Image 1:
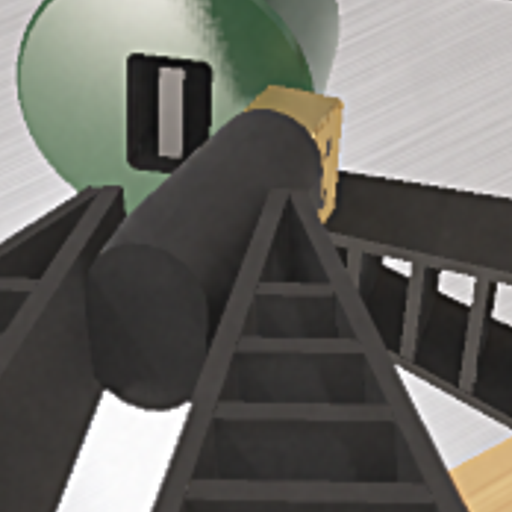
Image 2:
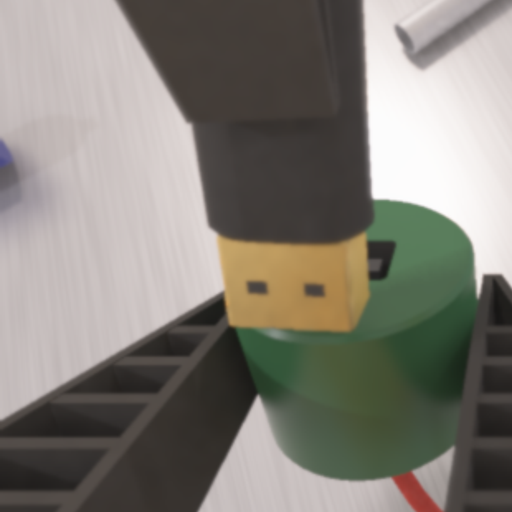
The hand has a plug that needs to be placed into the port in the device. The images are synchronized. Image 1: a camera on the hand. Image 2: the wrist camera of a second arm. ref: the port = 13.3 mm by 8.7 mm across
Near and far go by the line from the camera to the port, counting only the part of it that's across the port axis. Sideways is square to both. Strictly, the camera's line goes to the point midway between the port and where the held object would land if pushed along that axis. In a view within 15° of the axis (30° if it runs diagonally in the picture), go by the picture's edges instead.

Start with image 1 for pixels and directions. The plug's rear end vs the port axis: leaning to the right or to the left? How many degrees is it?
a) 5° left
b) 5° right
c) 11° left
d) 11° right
c
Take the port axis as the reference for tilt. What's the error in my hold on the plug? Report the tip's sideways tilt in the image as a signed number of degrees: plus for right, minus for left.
11°
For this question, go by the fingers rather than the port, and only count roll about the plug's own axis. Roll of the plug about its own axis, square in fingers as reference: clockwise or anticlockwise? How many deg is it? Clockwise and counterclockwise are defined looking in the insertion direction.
clockwise, 7°
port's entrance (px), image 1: (169, 116)
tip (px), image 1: (301, 148)
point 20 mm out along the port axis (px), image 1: (118, 210)
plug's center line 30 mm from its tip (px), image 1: (184, 285)
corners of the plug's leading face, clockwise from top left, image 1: (267, 82), (345, 98), (333, 212), (259, 196)
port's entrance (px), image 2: (339, 259)
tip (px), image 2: (302, 310)
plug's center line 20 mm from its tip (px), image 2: (282, 123)
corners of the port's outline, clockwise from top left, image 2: (295, 240), (397, 240), (386, 280), (275, 280)
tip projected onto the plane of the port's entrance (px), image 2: (308, 335)
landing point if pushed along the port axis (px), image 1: (305, 134)
